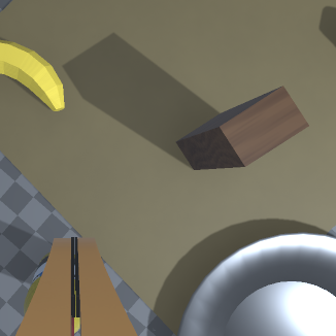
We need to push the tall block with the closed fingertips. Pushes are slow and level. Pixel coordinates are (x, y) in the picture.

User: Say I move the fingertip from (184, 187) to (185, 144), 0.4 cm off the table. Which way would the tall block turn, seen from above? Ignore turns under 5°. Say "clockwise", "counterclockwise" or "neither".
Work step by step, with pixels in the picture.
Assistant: In the picture, it goes mostly up.
The center of mass is at (230, 135). Projected to the push's height, it's at (208, 141).
The push's line passes left of the center of mass.
Pushing up, left of the center of mass, turns it clockwise.
Answer: clockwise
